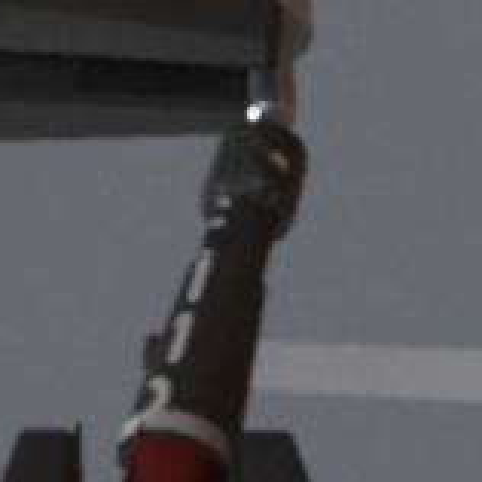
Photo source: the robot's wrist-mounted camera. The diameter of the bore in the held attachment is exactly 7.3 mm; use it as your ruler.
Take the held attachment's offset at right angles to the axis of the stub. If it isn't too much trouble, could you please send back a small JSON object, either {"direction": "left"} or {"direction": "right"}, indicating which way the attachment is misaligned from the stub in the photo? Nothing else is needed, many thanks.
{"direction": "left"}
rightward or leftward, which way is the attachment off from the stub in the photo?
leftward
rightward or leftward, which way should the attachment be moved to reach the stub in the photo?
rightward
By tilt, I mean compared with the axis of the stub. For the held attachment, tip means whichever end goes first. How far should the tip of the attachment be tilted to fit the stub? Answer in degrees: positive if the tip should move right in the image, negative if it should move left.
-10.7°
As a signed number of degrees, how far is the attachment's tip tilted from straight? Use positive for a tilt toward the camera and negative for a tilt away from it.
-5.2°
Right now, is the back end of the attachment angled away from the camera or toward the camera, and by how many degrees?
Toward the camera, 5.2 degrees
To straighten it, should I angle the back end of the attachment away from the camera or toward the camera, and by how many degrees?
Away from the camera, 5.2 degrees
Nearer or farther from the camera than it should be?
farther
